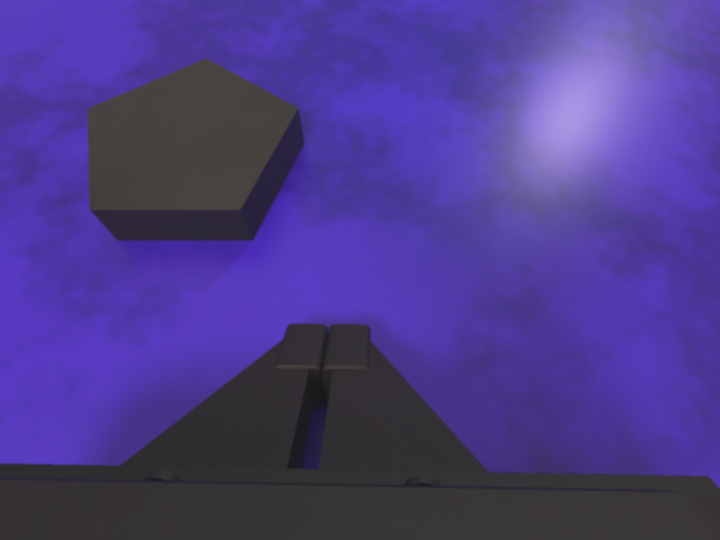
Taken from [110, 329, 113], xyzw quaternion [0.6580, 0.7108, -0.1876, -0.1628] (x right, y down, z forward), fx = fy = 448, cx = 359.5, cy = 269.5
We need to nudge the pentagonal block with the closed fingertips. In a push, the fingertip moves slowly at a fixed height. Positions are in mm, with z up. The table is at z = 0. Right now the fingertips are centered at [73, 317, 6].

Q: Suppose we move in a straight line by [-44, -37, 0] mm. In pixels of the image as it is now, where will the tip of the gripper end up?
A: [223, 194]

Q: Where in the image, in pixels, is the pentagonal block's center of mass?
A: [194, 151]

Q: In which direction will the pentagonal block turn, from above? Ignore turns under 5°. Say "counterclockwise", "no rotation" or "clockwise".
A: no rotation

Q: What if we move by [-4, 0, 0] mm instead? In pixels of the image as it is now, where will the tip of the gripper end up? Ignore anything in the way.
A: [330, 328]

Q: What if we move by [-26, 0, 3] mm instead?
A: [339, 247]

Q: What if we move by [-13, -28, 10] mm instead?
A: [217, 272]
